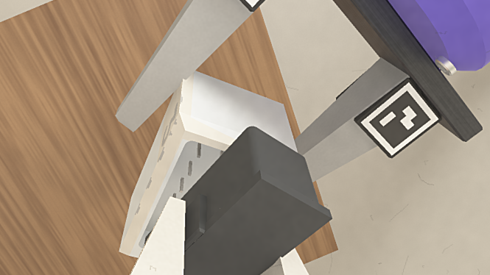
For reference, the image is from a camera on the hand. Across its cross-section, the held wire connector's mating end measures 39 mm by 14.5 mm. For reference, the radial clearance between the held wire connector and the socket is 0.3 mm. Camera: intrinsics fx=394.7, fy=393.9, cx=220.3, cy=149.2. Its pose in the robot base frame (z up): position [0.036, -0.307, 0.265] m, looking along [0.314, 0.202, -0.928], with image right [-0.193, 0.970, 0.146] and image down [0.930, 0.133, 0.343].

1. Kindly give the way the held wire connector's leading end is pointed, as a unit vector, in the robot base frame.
[-0.31, 0.06, -0.95]
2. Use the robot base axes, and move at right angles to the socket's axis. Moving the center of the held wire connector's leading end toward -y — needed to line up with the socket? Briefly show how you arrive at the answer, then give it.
Move to the right ≈ -7.1 mm, along [-0.16, 0.98, 0.11]
Move further from the camera ≈ 13.0 mm, along [0.94, 0.19, -0.29]
y: -7.1 × 0.98 + 13.0 × 0.19 = -4.5 mm
So: yes
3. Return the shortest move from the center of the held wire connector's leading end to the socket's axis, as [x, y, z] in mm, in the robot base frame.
[13.4, -4.6, -4.5]
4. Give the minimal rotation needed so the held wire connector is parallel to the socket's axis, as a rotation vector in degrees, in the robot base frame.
[0, 0, 0]
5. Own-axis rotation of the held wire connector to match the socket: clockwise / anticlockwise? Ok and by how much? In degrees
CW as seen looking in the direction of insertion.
anticlockwise, 13°
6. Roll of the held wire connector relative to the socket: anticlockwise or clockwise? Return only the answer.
clockwise
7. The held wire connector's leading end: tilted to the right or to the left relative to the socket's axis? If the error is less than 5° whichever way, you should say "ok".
ok
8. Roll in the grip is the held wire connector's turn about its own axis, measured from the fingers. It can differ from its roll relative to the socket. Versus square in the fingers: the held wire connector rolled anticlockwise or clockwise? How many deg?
clockwise, 12°
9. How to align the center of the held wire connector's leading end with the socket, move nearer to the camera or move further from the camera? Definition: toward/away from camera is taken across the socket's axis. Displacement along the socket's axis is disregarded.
further
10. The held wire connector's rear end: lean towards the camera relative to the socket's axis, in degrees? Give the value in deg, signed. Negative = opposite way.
0
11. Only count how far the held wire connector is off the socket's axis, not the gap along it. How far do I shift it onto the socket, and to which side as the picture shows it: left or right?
7.1 mm to the left
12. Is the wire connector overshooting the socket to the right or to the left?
right
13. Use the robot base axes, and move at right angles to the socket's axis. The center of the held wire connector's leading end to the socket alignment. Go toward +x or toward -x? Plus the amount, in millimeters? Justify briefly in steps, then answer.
Move to the right ≈ -7.1 mm, along [-0.16, 0.98, 0.11]
Move further from the camera ≈ 13.0 mm, along [0.94, 0.19, -0.29]
x: -7.1 × -0.16 + 13.0 × 0.94 = 13.4 mm
So: +x, 13.4 mm
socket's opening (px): [188, 206]
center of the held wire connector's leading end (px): [219, 201]
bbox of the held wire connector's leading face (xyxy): [143, 122, 308, 261]
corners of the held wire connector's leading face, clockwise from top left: [250, 122], [308, 158], [195, 261], [143, 238]
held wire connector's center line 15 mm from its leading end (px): [220, 260]
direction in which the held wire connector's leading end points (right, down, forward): [-0.02, -0.61, 0.80]
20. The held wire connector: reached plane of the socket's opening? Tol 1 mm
no
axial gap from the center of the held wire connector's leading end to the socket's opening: 11.3 mm
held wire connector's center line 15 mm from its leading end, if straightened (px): [220, 260]
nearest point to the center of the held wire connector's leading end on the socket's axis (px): [185, 241]
